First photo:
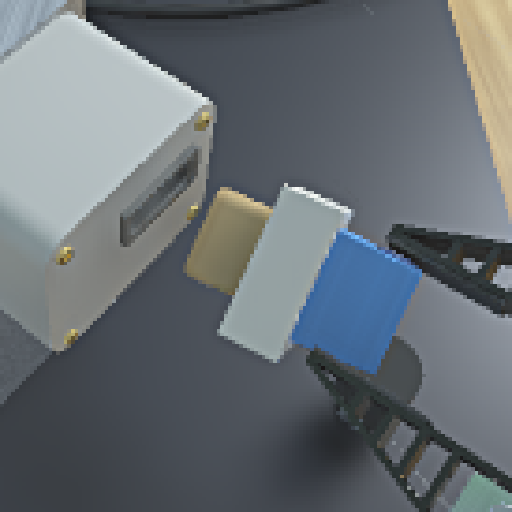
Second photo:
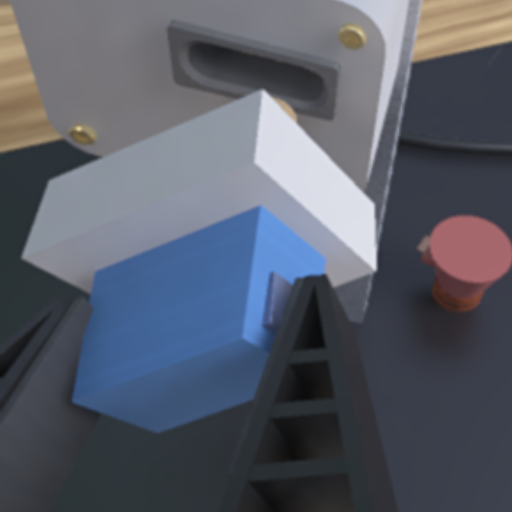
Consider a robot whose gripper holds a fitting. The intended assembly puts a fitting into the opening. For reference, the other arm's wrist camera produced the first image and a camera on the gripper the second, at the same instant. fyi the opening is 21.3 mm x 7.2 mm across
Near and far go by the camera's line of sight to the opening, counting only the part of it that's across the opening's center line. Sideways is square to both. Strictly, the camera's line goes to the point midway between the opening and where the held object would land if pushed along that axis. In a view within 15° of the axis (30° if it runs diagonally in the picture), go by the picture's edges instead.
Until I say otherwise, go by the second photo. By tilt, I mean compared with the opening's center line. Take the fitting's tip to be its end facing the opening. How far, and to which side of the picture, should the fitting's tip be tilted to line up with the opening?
11° to the right

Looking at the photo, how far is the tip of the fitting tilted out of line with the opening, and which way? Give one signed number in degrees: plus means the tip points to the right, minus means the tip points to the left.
-11°

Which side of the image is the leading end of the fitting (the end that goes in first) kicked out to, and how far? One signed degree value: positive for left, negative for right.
11°

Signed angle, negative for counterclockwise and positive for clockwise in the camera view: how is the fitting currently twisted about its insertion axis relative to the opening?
-38°

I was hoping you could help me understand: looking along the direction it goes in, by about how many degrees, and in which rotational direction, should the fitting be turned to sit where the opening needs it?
38° clockwise

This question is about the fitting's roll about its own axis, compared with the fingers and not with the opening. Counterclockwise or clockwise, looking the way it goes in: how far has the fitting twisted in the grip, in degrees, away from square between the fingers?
counterclockwise, 14 degrees

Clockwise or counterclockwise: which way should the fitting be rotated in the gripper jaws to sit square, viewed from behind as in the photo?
Clockwise

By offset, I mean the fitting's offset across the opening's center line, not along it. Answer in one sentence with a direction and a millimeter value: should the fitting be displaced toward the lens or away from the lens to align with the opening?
It should be displaced 1.7 mm toward the lens.
